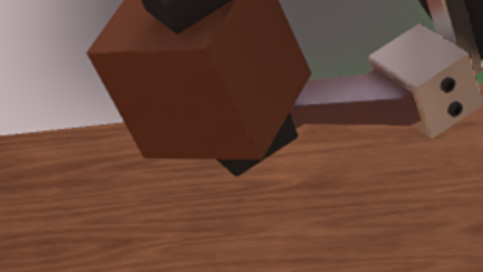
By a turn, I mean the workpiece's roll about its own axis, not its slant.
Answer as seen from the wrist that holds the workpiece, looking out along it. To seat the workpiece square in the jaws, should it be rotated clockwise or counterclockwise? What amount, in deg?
Counterclockwise, 4.7°

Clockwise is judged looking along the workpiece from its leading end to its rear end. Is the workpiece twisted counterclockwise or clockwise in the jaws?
Counterclockwise

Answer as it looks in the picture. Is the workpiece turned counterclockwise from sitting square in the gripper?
Yes

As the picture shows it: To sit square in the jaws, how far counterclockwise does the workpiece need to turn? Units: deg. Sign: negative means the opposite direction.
-4.7
